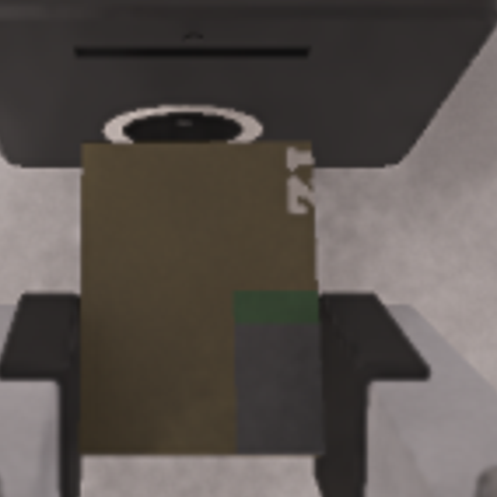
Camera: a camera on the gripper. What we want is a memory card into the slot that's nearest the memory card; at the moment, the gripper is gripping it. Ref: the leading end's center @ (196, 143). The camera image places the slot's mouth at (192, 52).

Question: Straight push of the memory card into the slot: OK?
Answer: Yes. It's lined up and straight, so guide it straight in.
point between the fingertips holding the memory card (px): (198, 387)
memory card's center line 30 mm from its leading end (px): (201, 435)
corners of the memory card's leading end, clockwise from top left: (81, 141), (311, 140), (309, 146), (82, 146)
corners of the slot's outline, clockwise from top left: (73, 46), (311, 46), (307, 57), (75, 57)
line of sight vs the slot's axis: 69.5°
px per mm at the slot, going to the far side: 3.3
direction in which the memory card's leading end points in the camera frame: [0.00, -0.96, 0.28]
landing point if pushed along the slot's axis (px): (194, 51)
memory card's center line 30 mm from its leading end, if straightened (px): (200, 434)
